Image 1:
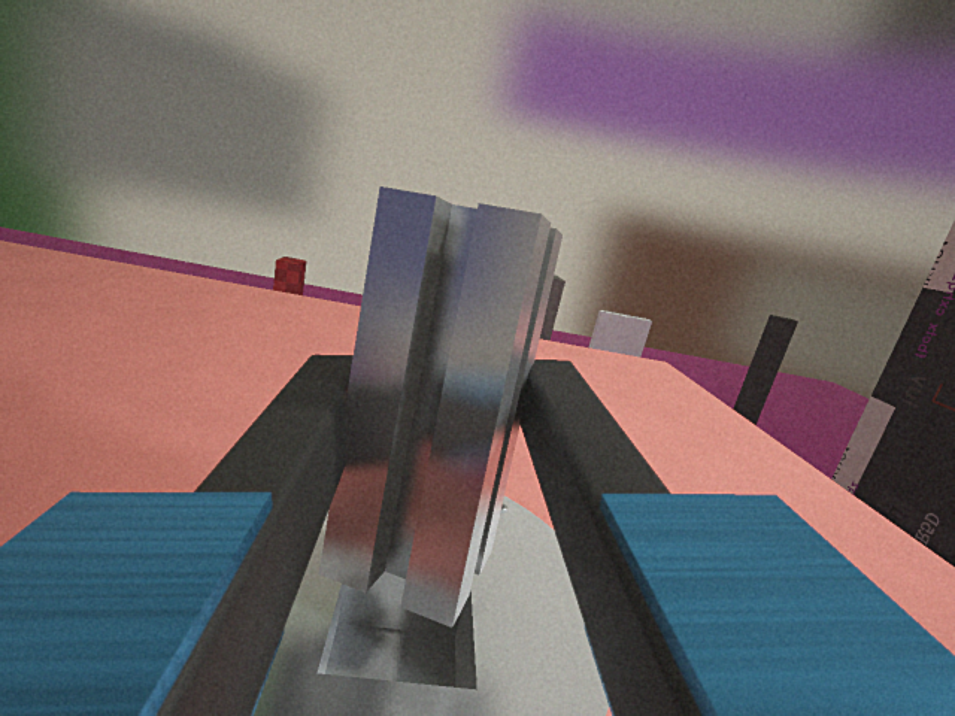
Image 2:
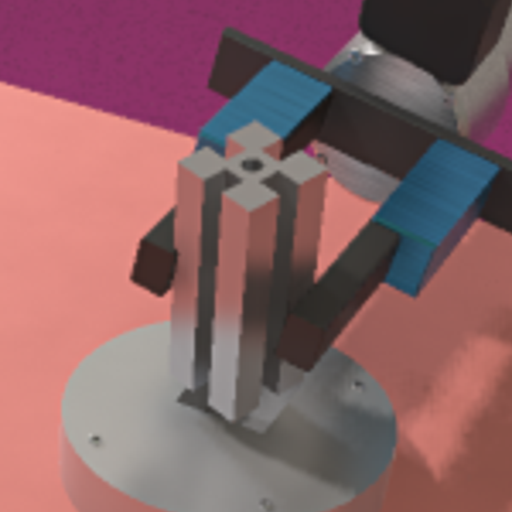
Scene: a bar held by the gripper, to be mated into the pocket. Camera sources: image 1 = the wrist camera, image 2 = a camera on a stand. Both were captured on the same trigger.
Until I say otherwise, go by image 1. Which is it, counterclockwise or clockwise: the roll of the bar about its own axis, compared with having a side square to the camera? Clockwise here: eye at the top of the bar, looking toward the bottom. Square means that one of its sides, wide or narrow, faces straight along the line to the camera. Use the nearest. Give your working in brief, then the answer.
Across its bottom, its midline runs from [355, 540] to [474, 584]
Square to the camera, that would run from [348, 550] to [477, 573]
So it's rolled about 17° clockwise
So: clockwise
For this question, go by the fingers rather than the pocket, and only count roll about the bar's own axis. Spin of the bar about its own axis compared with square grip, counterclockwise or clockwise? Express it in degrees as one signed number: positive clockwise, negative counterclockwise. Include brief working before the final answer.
Across its bottom, its midline runs from [355, 540] to [474, 584]
Square in the fingers, that would run from [347, 552] to [477, 571]
So it's rolled about 20° clockwise
So: 20
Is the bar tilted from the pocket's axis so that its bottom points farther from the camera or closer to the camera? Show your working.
If it were straight, the bar would be seen about 50° from end-on
It's seen about 57° from end-on
Its top leans 57 - 50 = 7° farther from the camera, so its bottom points closer to the camera
So: closer
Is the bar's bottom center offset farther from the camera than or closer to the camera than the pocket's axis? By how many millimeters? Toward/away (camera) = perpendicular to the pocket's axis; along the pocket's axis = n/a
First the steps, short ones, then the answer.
Image 1: bottom at [413, 562], pocket at [405, 617]
Image 2: bottom at [235, 376], pocket at [239, 391]
Let g be the gap along the axis, d the offset away from image 1's camera, and s the offset to the right in image 1
s ≈ -0.8 mm
In image 1 it looks 11.3 mm out along the axis: 0.71 g + 0.71 d = 11.3
In image 2 it looks 4.6 mm out along the axis: 0.81 g - 0.53 d + 0.26 s = 4.6
Solving: g = 9.9 mm, d = 6.0 mm
So: 6.0 mm farther
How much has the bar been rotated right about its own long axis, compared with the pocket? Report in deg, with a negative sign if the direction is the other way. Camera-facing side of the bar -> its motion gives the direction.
-21
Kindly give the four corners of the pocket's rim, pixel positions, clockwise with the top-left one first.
[347, 560], [470, 576], [477, 689], [317, 673]
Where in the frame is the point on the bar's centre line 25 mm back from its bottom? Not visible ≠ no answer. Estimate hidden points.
[432, 461]
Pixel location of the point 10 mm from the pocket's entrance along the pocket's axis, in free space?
[412, 581]
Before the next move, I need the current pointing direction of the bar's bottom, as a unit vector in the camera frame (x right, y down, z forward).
[-0.20, 0.96, 0.18]
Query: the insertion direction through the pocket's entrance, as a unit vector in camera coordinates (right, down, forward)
[-0.21, 0.93, 0.29]
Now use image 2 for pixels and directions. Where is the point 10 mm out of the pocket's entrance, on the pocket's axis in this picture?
[243, 366]
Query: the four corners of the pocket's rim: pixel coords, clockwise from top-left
[217, 352], [303, 382], [263, 433], [174, 401]
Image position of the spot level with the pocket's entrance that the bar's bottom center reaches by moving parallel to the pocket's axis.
[232, 401]
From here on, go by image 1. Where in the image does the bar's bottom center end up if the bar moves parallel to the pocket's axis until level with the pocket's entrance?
[405, 596]
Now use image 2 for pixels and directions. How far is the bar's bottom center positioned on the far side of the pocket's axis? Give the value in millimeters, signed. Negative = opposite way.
-5.8
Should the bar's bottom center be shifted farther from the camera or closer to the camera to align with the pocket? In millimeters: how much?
5.8 mm farther
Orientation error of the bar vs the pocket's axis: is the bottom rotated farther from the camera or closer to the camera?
farther
